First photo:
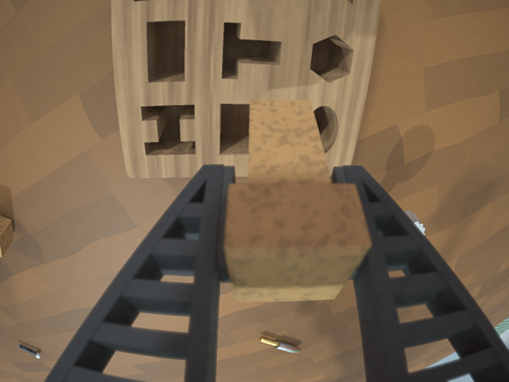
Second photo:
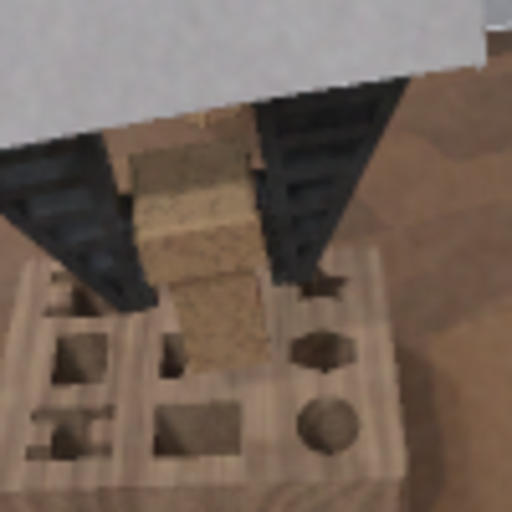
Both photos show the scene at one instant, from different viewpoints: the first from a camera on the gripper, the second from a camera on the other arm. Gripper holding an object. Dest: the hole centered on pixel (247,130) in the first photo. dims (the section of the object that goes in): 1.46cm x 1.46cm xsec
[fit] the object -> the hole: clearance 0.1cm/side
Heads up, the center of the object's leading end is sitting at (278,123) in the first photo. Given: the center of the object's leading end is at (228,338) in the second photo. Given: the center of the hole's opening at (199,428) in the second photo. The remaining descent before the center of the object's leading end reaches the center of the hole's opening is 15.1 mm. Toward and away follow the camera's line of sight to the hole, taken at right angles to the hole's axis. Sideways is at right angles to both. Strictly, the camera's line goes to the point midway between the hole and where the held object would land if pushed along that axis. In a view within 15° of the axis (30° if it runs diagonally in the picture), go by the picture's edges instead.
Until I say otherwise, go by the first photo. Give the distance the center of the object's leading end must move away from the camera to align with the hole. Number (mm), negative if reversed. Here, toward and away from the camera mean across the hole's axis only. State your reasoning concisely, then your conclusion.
The first photo: tip at (278,123), hole at (247,130)
The second photo: tip at (228,338), hole at (199,428)
Let g be the gap along the axis, d the offset away from the first photo's camera, and s the offset to the right in the first photo
s ≈ 8.8 mm
In the first photo it looks 0.7 mm out along the axis: 0.37 g + 0.92 d - 0.12 s = 0.7
In the second photo it looks 16.4 mm out along the axis: 0.8 g - 0.56 d + 0.23 s = 16.4
Solving: g = 15.1 mm, d = -4.2 mm
Answer: 4.2

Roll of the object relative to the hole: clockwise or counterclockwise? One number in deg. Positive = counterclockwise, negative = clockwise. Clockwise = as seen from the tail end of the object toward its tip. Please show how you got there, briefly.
Across its tip, its midline runs from (250,123) to (306,124)
Matched to the hole, that would run from (250,121) to (306,126)
So it's rolled about 5° counterclockwise
Answer: 5

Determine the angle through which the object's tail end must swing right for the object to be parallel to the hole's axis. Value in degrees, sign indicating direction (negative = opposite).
13

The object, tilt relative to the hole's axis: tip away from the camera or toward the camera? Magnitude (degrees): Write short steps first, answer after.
Tip at (278,123)
30 mm back along its center line: (288,221)
If it were straight, that would be at (315,185)
The difference has a component of 27.7 px away from the camera
At about 4.39 px/mm, that's 27.7 / 4.39 = 6.3 mm
Its tail end leans asin(6.3 / 30) = 12° that way, so its tip points toward the camera
Answer: 12° toward
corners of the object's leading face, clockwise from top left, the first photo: (249,99), (310,100), (303,145), (250,145)
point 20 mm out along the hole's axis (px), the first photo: (255,158)
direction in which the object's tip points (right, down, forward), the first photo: [0.00, -0.76, 0.65]
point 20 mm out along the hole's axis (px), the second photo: (193,340)
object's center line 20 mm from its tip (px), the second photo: (211,268)
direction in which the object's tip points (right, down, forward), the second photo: [0.09, 0.51, 0.86]
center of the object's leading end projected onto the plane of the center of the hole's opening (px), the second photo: (231,403)
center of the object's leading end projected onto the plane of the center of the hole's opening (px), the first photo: (268,107)
